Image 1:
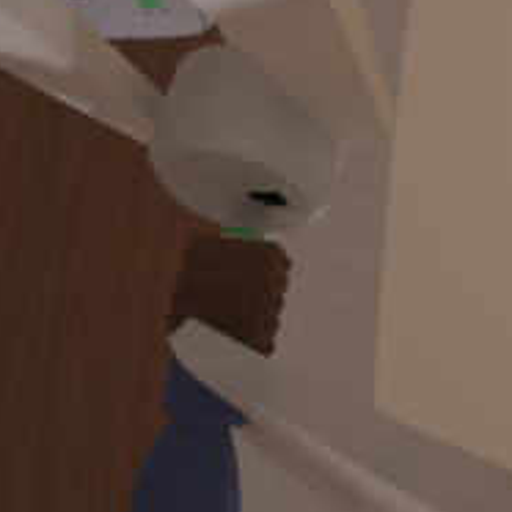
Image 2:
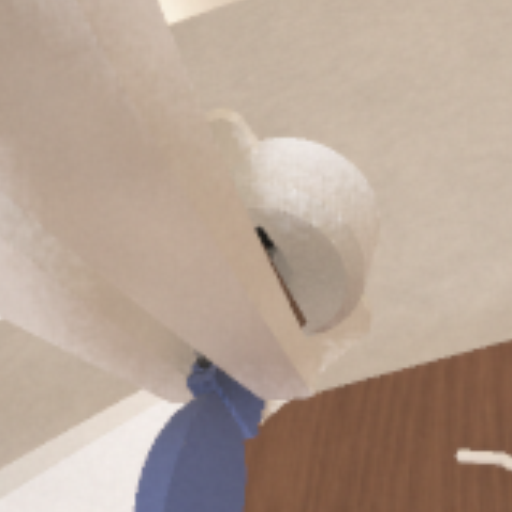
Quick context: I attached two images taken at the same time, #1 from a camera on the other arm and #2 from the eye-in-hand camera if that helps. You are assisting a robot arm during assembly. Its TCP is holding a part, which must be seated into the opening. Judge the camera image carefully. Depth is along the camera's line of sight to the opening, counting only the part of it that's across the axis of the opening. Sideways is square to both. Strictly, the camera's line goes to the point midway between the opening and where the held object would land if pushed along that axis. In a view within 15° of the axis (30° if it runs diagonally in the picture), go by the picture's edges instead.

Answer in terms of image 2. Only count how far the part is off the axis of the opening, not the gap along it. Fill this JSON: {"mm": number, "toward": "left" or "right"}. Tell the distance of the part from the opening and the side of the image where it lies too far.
{"mm": 3.0, "toward": "right"}
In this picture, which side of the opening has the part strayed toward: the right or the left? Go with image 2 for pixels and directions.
It has strayed toward the right.
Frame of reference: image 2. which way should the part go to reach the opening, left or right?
left
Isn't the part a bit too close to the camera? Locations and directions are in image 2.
No
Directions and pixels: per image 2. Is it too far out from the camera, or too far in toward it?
Too far out from the camera, 1.2 mm.
